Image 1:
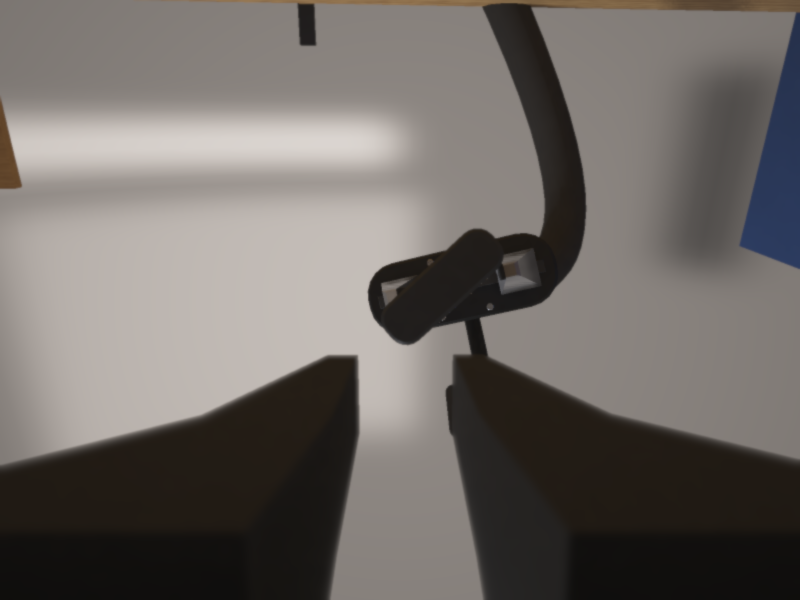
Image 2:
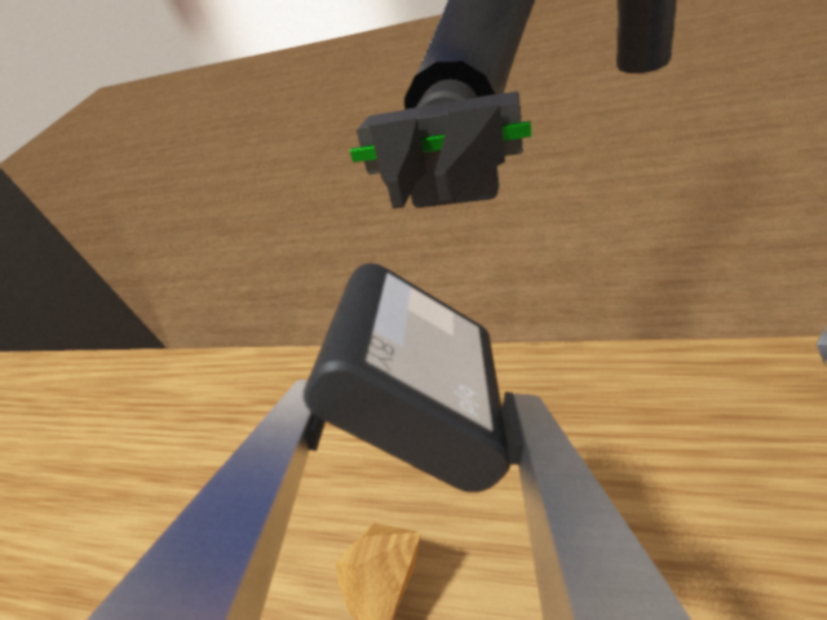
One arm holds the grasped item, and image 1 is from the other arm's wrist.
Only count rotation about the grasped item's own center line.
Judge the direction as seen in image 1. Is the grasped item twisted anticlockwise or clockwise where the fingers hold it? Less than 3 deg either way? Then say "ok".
Anticlockwise
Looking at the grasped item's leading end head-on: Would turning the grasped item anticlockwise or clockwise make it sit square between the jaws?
Clockwise
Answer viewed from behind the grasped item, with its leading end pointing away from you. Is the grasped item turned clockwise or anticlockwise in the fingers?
Clockwise
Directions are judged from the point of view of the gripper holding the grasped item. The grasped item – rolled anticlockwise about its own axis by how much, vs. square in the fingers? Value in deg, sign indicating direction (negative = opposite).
-29.8
